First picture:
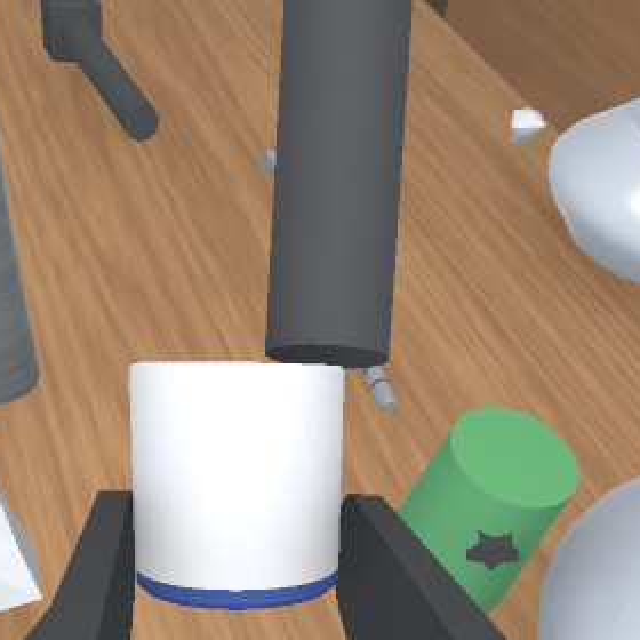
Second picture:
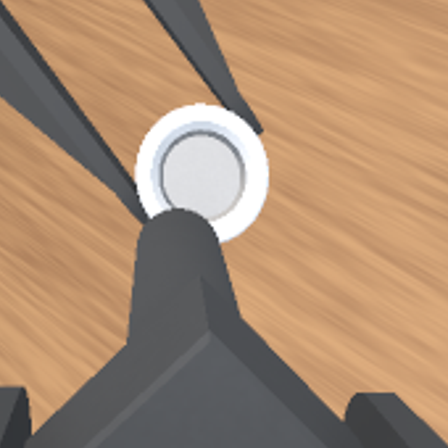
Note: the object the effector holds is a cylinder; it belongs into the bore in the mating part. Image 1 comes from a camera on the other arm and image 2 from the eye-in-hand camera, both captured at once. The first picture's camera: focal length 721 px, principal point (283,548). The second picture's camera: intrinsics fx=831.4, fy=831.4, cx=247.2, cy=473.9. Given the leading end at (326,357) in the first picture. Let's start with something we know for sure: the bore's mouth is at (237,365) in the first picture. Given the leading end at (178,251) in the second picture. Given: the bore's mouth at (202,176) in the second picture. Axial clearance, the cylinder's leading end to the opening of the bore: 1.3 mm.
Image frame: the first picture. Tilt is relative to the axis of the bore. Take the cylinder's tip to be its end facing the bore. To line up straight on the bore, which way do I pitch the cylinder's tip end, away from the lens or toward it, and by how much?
Away from the lens, 8°
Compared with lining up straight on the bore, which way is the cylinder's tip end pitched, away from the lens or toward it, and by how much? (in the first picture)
Toward the lens, 8°
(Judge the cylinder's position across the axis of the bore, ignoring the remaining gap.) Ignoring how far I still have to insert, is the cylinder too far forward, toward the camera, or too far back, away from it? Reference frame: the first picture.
It's too far back.
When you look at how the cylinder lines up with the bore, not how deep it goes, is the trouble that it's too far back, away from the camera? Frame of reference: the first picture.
Yes
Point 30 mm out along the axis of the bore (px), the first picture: (237,64)
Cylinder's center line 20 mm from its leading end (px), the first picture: (336,190)
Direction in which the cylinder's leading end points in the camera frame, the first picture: [-0.06, 1.00, 0.08]
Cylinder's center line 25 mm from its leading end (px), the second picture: (182,288)
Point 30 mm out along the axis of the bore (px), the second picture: (204,176)
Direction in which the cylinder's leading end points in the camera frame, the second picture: [-0.09, -0.47, 0.88]
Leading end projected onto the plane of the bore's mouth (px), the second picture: (178,250)
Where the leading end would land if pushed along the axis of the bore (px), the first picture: (326,368)
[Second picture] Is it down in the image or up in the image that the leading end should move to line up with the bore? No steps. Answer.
Up
